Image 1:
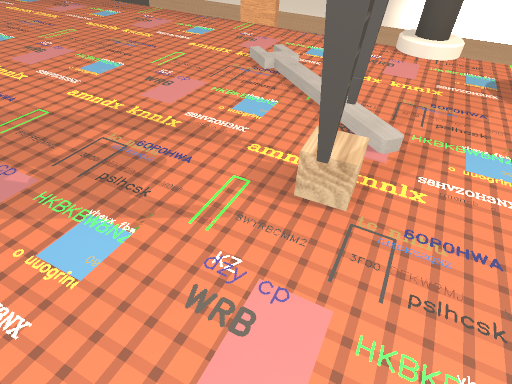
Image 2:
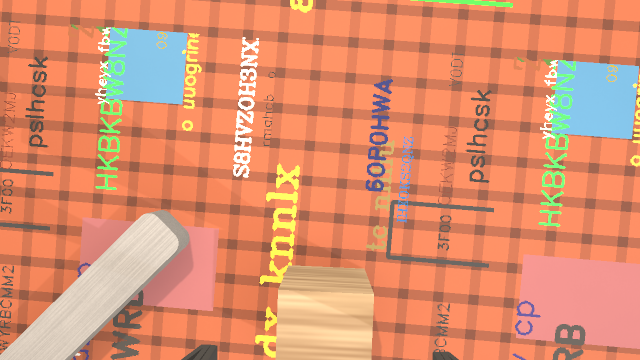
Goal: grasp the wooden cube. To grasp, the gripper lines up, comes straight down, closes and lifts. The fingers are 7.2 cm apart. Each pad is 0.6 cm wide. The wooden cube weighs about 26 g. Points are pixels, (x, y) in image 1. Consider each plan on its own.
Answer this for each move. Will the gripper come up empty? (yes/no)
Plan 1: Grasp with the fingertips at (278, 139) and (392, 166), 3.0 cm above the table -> no
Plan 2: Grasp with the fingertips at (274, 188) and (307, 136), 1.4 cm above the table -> yes
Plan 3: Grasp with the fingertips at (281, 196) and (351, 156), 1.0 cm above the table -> no
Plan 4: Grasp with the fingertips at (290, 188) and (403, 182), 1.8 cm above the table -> yes
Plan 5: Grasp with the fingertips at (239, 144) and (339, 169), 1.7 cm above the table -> yes
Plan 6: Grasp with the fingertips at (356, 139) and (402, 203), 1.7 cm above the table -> yes
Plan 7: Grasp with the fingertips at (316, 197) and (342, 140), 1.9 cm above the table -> no
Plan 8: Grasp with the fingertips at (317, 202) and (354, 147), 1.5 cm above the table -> no
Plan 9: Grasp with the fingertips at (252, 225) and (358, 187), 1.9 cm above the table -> yes
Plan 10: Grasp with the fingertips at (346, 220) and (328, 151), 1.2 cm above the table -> no
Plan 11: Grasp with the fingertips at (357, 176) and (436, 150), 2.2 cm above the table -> yes
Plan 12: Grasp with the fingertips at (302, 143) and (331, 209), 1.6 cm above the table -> yes
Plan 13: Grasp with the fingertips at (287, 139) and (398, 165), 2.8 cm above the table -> no
